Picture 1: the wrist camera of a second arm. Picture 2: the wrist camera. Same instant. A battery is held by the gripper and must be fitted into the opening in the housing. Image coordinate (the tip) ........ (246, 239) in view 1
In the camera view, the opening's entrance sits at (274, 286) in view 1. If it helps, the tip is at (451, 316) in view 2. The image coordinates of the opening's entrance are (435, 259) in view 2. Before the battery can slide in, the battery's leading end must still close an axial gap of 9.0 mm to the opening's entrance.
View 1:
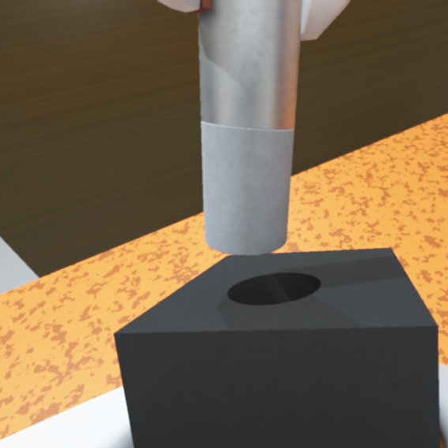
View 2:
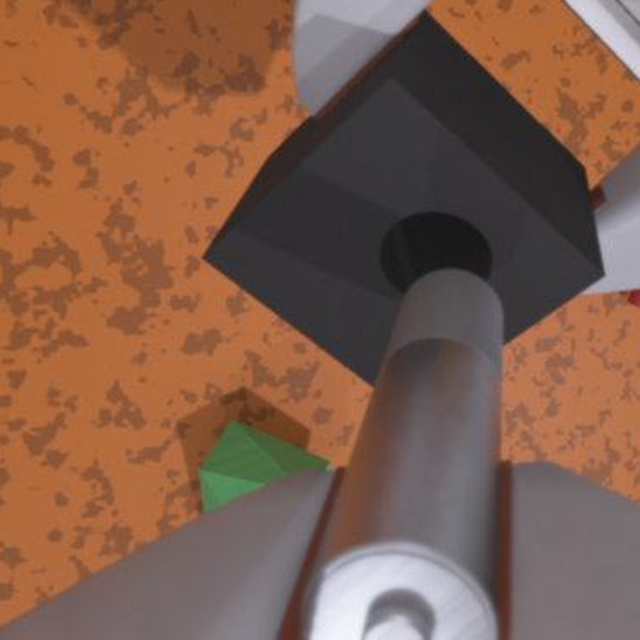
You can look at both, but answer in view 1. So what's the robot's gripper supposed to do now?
Swing the battery's rear end 7 degrees left and 13 degrees to the far side, pivoting on its tip. Move the battery 4.1 mm right and 1.1 mm to the near side. Then push it straight in.

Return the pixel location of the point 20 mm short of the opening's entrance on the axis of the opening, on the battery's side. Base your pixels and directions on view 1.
(264, 175)

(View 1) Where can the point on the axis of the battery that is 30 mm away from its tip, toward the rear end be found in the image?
(250, 52)

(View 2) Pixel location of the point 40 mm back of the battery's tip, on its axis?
(415, 528)

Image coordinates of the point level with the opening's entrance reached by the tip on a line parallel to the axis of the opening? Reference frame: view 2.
(456, 276)

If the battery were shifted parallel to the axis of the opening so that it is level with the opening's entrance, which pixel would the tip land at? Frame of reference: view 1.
(251, 287)

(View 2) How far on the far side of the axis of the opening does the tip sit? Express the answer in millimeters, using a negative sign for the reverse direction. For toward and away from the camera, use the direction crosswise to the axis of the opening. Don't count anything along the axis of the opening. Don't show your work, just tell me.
+2.5

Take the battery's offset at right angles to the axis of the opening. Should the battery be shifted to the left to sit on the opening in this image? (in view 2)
Yes

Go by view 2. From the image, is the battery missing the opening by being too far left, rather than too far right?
No
